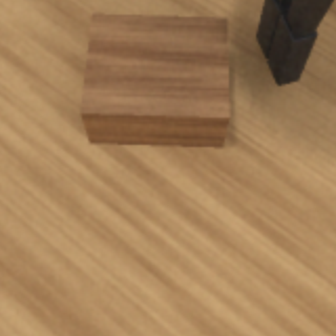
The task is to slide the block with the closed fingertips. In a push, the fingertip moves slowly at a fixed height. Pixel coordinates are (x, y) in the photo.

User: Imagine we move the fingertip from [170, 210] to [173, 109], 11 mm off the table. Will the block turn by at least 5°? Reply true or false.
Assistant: true
